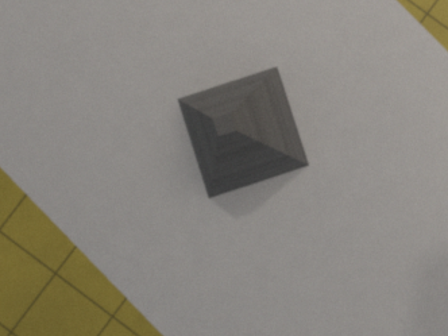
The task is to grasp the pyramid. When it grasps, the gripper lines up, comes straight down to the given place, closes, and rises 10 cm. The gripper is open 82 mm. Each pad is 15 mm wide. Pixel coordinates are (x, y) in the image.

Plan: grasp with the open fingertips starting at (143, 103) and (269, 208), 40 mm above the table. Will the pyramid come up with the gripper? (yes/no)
no
